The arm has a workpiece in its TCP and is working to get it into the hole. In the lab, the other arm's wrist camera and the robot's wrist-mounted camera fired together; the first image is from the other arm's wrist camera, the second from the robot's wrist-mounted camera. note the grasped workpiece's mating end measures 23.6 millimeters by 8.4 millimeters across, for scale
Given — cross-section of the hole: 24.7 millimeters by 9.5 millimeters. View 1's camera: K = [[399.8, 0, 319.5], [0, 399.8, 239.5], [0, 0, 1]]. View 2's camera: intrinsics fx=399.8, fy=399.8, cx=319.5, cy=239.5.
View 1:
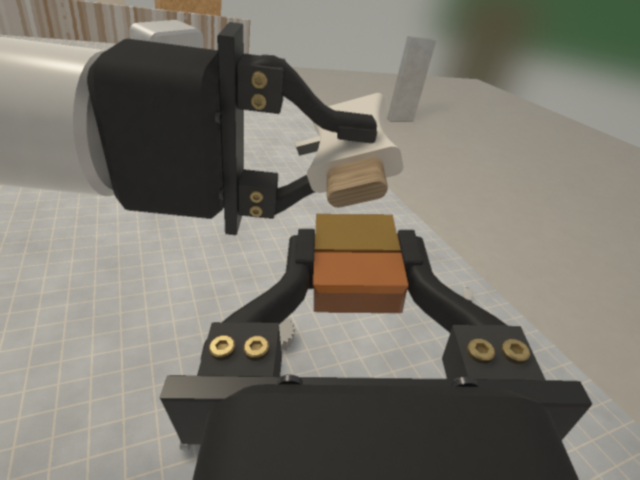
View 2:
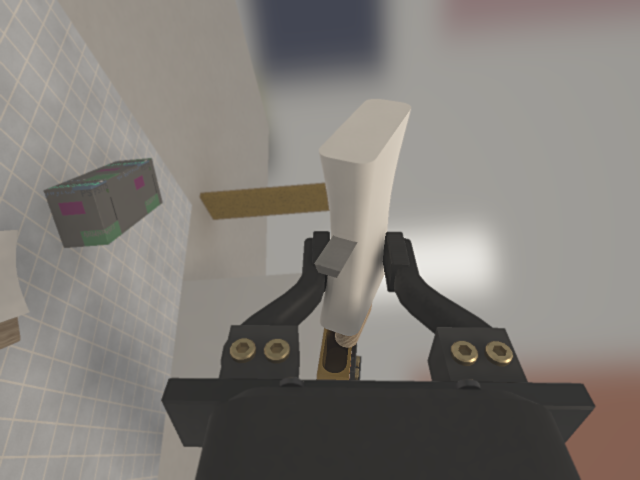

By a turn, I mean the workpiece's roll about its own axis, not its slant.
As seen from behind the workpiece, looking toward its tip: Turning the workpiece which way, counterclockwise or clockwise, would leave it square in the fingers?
Counterclockwise
